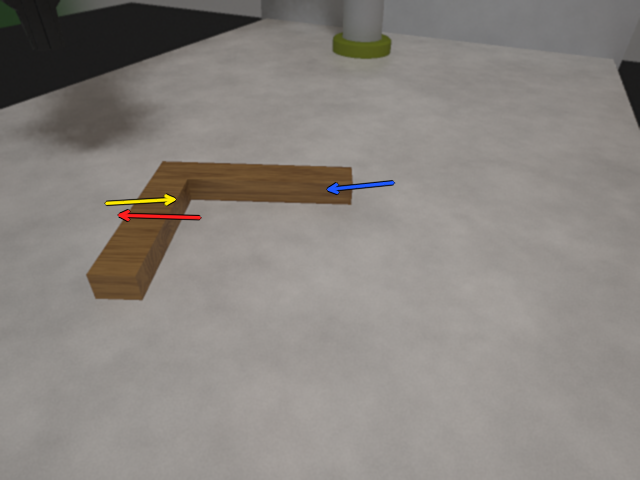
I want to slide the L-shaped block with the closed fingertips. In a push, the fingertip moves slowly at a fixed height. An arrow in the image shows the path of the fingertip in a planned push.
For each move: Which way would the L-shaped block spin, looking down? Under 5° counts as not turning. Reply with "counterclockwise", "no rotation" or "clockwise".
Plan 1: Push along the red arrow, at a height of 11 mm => clockwise
